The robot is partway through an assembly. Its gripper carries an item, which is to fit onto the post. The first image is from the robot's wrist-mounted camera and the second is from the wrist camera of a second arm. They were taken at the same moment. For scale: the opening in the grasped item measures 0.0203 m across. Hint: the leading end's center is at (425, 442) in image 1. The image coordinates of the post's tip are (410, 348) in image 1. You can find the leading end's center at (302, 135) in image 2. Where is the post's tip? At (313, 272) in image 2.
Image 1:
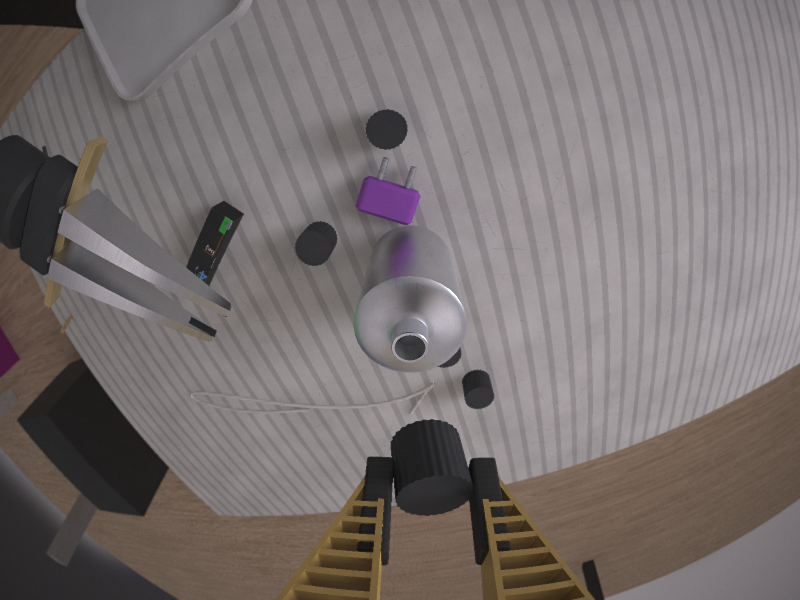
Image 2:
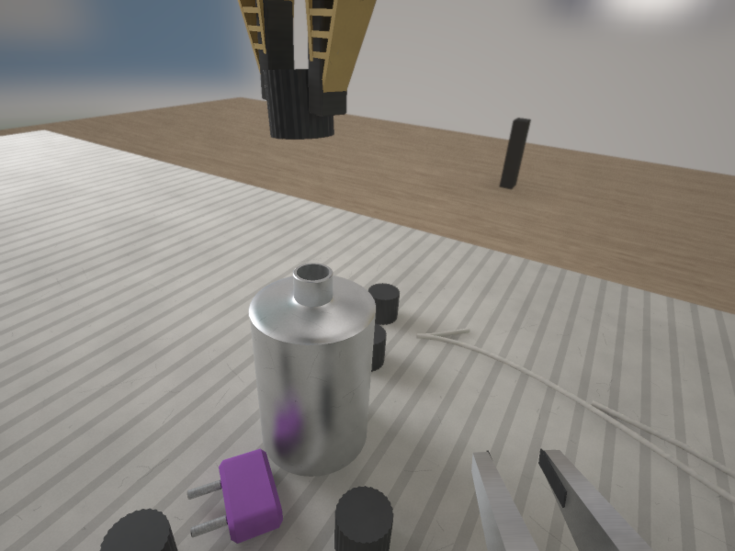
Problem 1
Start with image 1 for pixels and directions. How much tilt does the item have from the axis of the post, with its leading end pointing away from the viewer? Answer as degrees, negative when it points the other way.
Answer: -1

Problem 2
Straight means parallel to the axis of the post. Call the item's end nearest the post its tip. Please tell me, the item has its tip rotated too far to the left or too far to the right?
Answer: Too far to the left.
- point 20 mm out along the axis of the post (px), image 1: (409, 373)
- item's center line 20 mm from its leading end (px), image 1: (433, 487)
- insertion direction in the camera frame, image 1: [0.03, -0.47, 0.88]
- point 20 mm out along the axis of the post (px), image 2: (312, 232)
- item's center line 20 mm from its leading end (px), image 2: (298, 80)
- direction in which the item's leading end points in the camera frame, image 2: [0.02, 0.91, 0.42]
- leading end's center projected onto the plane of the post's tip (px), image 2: (305, 266)
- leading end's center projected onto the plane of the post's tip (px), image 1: (422, 348)

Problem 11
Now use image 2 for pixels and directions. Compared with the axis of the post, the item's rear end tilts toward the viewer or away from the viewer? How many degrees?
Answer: away, 6°
